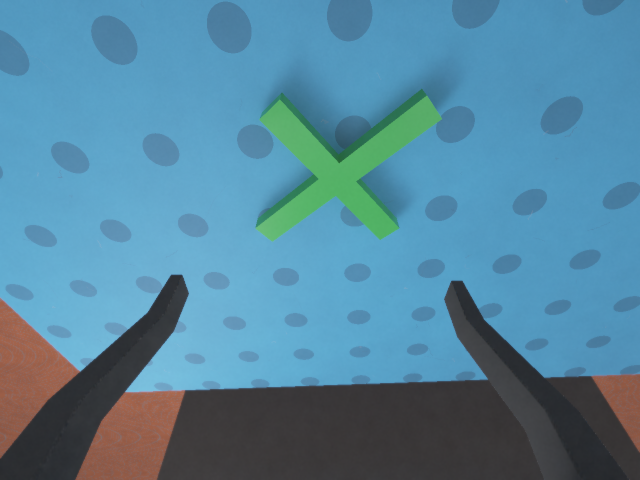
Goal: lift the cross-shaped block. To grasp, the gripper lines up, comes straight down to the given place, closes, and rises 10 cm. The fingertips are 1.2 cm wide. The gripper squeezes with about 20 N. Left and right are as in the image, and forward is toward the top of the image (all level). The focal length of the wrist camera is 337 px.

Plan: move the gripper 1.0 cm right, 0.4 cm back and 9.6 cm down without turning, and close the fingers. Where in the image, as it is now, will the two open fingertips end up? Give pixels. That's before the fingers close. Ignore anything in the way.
[251, 175] and [420, 179]

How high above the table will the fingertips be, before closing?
0.6 cm

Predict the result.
It's held firmly, and lifts cleanly.

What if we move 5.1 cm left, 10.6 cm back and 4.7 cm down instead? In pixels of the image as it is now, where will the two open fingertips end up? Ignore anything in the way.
[173, 334] and [322, 337]

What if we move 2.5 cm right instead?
[246, 285] and [508, 290]

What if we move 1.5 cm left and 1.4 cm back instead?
[159, 305] and [405, 310]

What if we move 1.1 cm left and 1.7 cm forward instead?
[145, 253] and [429, 260]

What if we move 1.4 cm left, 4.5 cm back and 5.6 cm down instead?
[209, 266] and [381, 270]

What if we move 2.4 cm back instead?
[199, 320] and [434, 325]

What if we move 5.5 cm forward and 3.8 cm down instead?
[180, 116] and [454, 123]

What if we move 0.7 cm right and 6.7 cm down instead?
[235, 195] and [426, 199]
